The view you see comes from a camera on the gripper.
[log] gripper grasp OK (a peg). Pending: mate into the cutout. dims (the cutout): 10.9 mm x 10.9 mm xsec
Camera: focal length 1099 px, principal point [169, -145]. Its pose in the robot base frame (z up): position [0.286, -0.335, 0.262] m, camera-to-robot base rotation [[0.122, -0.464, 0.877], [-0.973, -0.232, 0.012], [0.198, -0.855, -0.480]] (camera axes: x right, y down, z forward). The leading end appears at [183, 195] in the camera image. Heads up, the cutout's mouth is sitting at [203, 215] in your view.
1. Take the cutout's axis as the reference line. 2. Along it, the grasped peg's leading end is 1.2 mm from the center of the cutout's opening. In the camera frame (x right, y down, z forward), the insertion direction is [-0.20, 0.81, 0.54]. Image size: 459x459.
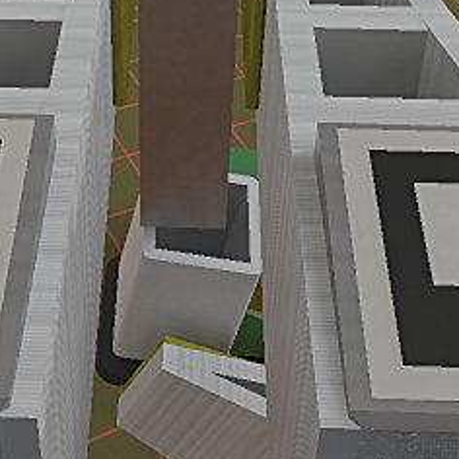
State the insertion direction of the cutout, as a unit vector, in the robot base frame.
[0.08, 0.01, -1.00]
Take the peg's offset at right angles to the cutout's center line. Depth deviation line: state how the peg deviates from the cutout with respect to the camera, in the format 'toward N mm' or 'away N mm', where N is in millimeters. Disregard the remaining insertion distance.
away 0.7 mm
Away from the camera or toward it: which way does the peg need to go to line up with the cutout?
toward
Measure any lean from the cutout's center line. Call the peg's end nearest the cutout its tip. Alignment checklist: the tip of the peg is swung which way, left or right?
right
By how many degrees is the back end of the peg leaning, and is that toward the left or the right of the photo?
11°, toward the left.
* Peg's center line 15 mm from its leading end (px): [185, 103]
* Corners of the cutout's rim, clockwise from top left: [158, 170], [247, 185], [250, 263], [154, 248]
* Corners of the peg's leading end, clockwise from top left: [147, 164], [221, 166], [222, 228], [143, 225]
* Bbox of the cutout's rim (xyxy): [154, 170, 250, 263]
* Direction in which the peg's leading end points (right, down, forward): [-0.01, 0.84, 0.55]
